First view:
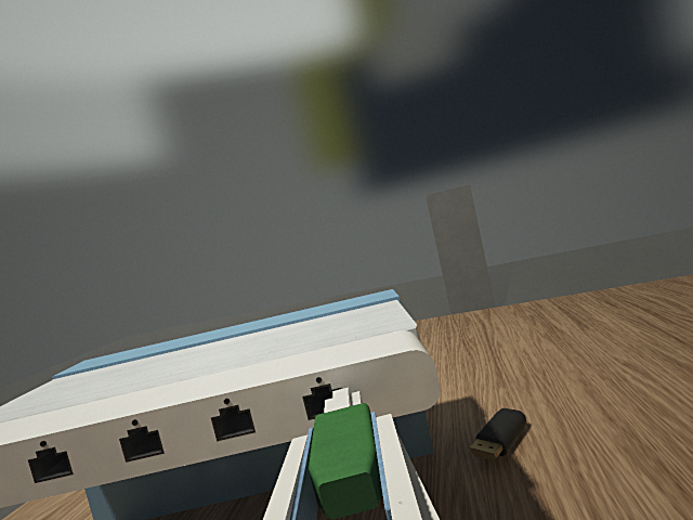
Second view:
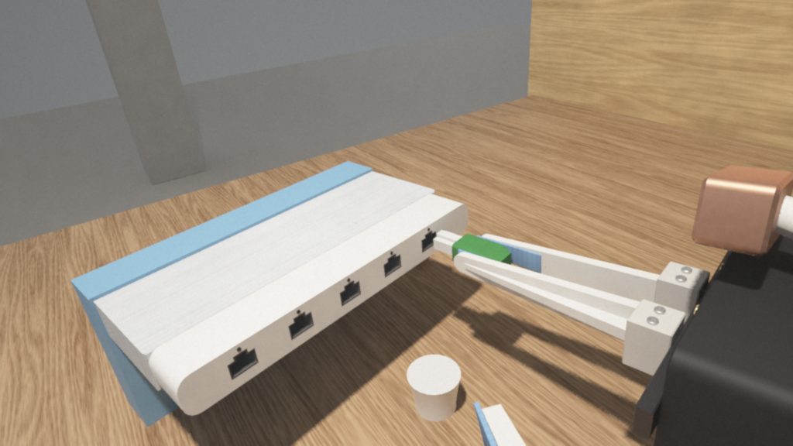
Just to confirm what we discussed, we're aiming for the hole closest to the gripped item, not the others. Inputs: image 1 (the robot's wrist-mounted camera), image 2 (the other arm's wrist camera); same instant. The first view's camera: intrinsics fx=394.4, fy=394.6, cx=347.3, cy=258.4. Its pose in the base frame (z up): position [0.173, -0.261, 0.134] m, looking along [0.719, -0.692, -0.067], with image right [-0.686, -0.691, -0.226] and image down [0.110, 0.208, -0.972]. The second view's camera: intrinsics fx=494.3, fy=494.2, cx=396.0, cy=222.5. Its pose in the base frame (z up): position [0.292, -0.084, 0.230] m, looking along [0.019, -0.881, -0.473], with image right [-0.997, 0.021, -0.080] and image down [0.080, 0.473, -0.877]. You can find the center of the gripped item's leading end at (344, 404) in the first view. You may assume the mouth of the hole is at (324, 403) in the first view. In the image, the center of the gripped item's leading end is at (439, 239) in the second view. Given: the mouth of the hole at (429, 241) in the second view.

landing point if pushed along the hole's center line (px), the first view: (344, 401)
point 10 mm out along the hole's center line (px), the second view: (442, 246)

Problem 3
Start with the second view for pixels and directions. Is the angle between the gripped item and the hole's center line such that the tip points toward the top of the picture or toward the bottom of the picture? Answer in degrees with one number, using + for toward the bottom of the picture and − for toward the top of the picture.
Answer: +1
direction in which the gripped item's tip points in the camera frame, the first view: [-0.03, -0.06, 1.00]
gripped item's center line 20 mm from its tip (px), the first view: (345, 435)
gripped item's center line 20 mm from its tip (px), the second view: (466, 249)

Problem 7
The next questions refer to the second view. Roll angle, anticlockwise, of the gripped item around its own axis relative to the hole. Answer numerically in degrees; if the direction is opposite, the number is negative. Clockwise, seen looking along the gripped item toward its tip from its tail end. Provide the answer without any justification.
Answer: +1

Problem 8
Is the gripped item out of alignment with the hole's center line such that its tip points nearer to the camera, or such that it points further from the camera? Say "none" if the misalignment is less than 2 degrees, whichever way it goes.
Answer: none

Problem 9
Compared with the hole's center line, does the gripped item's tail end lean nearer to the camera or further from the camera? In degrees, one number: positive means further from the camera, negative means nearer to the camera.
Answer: +1
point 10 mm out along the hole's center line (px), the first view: (323, 417)

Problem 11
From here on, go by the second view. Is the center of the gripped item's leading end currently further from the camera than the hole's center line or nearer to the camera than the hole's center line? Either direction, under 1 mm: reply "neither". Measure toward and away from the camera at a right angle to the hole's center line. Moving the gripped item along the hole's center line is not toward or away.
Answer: further

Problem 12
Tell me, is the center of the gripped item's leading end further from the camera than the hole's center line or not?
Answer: yes
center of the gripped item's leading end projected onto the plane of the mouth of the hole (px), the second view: (436, 238)

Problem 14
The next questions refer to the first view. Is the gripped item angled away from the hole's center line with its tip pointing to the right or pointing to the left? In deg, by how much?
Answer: 1 degree left

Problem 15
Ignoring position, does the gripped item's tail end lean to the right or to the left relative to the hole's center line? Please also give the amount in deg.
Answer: 1 degree right
